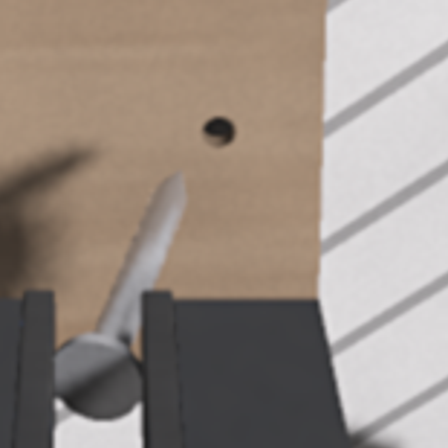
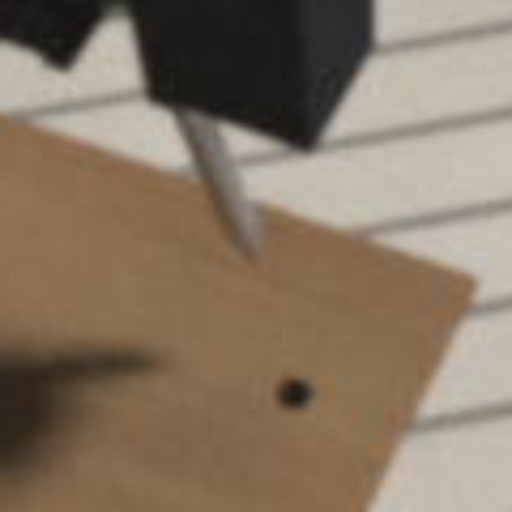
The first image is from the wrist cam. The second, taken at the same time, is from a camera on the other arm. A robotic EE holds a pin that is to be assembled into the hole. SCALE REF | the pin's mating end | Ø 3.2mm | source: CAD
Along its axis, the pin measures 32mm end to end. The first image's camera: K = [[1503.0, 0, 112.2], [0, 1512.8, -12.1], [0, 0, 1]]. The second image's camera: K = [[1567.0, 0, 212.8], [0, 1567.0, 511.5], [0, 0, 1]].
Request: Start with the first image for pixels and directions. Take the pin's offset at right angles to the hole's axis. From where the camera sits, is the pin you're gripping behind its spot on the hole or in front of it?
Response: In front
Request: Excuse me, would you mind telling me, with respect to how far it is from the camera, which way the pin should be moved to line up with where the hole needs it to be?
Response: Farther from the camera
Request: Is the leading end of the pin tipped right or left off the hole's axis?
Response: Right
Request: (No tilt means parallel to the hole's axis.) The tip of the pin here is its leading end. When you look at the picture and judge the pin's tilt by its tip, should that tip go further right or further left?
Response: The tip should go further left.
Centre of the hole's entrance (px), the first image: [218, 132]
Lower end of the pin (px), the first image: [179, 171]
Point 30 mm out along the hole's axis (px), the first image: [245, 301]
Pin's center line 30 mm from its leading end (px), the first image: [101, 367]
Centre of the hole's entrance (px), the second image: [293, 393]
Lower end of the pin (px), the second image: [255, 263]
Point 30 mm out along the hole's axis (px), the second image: [280, 190]
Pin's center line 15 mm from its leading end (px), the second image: [204, 139]
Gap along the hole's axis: 14 mm
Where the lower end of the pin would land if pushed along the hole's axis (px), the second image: [263, 349]
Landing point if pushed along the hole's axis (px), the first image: [172, 104]
